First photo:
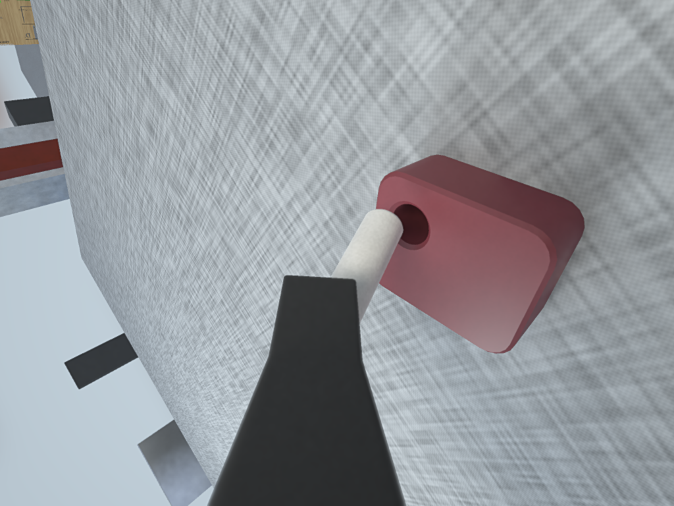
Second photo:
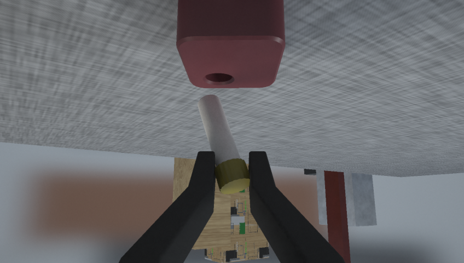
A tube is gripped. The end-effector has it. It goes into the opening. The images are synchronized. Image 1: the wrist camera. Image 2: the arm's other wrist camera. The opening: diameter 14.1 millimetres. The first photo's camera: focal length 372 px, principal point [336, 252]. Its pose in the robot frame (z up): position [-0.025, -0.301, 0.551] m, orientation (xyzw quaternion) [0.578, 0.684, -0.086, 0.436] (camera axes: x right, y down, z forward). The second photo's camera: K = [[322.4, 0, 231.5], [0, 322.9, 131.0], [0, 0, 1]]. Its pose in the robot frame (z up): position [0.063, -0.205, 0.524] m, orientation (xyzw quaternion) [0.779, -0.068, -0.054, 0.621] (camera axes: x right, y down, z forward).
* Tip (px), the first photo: [384, 222]
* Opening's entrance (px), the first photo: [407, 226]
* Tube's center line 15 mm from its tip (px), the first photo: [365, 260]
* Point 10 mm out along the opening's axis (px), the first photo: [388, 237]
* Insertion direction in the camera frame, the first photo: [0.70, -0.39, 0.61]
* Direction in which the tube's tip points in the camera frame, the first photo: [0.42, -0.72, 0.54]
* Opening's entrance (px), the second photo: [218, 79]
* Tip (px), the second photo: [208, 101]
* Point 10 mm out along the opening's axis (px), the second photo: [218, 97]
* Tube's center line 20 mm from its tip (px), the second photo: [218, 132]
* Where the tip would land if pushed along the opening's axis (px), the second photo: [208, 80]
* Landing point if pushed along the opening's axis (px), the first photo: [407, 210]
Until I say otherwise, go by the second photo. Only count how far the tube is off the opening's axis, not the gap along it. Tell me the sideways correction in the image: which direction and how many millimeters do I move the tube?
Right, 5.2 mm
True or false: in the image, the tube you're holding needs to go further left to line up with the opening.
False
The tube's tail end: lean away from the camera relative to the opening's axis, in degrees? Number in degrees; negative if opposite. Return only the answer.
-20
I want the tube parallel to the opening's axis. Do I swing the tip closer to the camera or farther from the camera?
Closer
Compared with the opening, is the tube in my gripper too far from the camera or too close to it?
It's too far from the camera.
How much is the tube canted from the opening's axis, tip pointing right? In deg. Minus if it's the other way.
-15
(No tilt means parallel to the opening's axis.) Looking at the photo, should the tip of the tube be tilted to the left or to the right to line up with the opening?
To the right.
